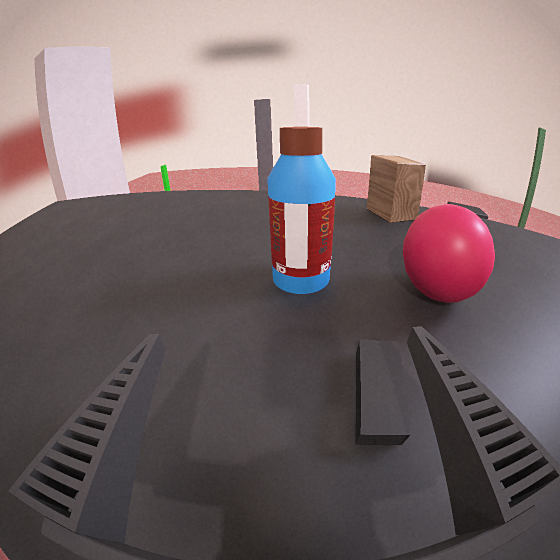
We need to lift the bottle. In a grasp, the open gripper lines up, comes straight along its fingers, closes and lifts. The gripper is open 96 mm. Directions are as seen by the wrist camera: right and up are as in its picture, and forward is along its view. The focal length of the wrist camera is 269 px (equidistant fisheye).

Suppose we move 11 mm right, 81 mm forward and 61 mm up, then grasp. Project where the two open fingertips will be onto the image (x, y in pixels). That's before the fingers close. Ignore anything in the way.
[228, 225] and [368, 222]

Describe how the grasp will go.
It slips out as the fingers close.

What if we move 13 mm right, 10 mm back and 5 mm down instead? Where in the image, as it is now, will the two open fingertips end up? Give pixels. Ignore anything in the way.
[185, 364] and [447, 351]

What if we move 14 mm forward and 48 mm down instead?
[185, 429] and [385, 425]

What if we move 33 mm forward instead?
[189, 327] and [380, 322]

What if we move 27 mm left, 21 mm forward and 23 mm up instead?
[130, 282] and [333, 277]
